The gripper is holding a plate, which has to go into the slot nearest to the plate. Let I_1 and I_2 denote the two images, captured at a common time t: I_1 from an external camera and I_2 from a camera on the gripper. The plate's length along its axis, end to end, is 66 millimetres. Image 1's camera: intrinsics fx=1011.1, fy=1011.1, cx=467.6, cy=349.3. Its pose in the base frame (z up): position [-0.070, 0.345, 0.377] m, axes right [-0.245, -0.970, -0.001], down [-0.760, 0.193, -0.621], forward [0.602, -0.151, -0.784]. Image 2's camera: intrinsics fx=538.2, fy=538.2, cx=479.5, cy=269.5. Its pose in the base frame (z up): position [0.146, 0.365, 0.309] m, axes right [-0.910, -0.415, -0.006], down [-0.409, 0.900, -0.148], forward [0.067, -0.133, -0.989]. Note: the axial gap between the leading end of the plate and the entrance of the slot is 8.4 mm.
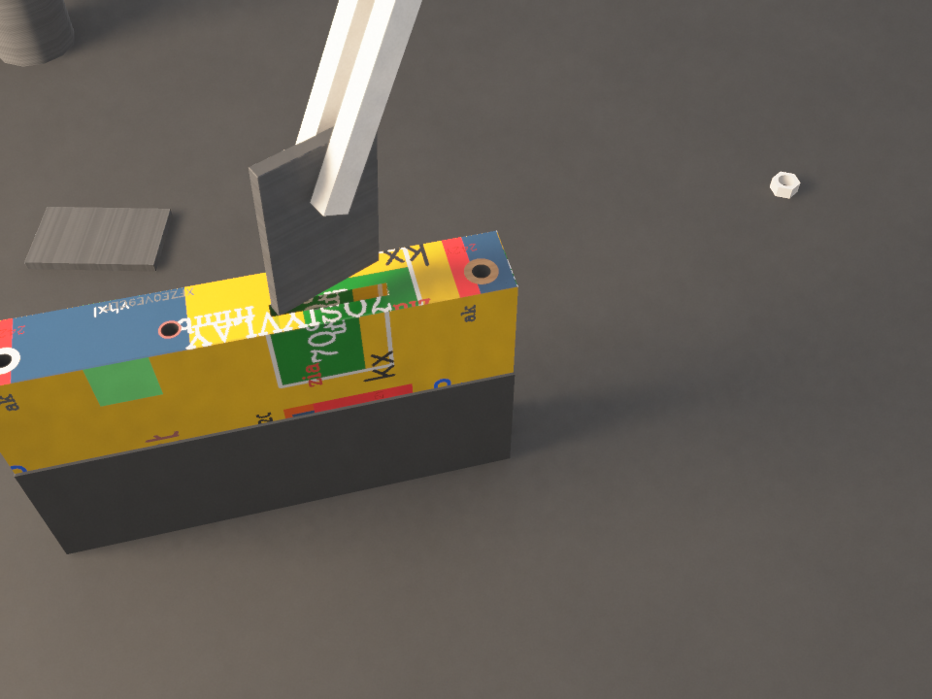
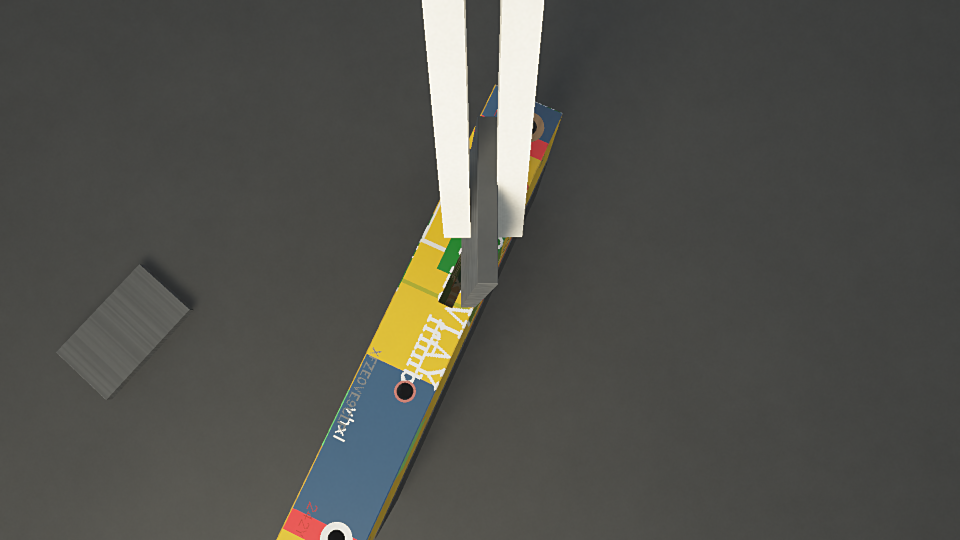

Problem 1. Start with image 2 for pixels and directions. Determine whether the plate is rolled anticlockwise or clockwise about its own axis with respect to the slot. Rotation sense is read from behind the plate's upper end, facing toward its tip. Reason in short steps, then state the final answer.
Across its tip, its midline runs from (461, 250) to (474, 250)
Matched to the slot, that would run from (461, 247) to (474, 253)
So it's rolled about 24° anticlockwise
Final answer: Anticlockwise
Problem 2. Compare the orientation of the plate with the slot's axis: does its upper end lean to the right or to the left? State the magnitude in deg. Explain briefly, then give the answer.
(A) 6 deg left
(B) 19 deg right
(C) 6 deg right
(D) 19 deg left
Tip at (468, 250)
50 mm back along its center line: (481, 214)
If it were straight, that would be at (462, 215)
The difference has a component of 18.5 px to the right
At about 3.8 px/mm, that's 18.5 / 3.8 = 4.9 mm
Its upper end leans asin(4.9 / 50) = 6° that way, so its tip points to the left
Final answer: C
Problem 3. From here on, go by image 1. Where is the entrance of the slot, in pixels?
(329, 299)
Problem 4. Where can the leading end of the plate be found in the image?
(326, 283)
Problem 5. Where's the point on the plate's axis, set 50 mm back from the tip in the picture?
(317, 181)
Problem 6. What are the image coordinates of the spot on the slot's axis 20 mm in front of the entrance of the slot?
(322, 260)
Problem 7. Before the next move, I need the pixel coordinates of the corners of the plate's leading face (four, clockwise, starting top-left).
(271, 307), (371, 252), (379, 260), (279, 316)
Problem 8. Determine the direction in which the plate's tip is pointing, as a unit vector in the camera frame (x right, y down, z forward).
[-0.06, 0.56, 0.83]
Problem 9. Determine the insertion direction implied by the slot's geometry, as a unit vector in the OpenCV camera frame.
[0.00, 0.62, 0.78]
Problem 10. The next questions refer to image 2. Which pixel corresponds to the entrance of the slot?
(468, 254)
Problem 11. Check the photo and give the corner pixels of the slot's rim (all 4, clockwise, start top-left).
(484, 201), (498, 207), (452, 308), (437, 302)
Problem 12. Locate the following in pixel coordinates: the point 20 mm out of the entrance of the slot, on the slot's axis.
(467, 243)
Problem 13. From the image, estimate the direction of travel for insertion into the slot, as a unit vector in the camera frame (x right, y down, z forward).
[0.01, 0.15, 0.99]
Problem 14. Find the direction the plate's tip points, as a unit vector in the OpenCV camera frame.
[-0.09, 0.15, 0.98]
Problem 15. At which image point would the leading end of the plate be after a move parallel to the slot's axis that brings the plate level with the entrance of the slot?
(468, 254)
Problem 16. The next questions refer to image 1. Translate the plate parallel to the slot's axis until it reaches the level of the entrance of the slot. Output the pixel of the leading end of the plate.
(329, 299)
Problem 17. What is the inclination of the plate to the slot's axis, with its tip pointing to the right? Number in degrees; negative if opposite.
-3
